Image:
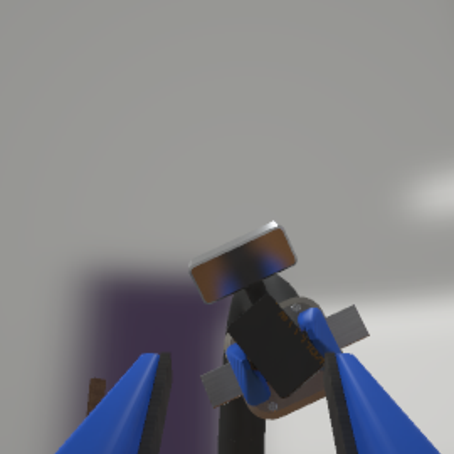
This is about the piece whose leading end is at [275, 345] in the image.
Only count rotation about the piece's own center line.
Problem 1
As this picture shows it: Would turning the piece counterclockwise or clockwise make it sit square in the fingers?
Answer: Clockwise
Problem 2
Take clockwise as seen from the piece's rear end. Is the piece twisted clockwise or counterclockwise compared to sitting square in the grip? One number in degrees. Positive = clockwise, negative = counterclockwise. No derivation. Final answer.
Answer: 15.2
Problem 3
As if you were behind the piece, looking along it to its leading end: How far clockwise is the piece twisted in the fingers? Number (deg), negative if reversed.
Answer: 15.2
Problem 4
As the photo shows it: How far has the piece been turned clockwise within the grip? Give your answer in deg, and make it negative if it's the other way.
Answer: -15.2
